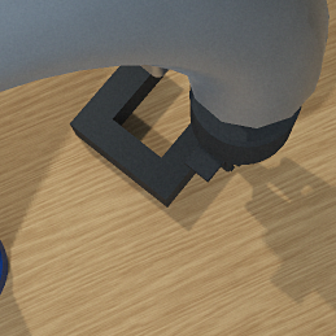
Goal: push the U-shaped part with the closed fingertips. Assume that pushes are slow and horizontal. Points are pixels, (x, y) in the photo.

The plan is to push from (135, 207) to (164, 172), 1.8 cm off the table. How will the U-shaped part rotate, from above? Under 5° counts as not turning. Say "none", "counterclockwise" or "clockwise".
counterclockwise

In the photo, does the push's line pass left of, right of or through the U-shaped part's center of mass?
Right of it

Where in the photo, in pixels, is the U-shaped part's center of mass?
(148, 132)

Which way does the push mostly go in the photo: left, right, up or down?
up
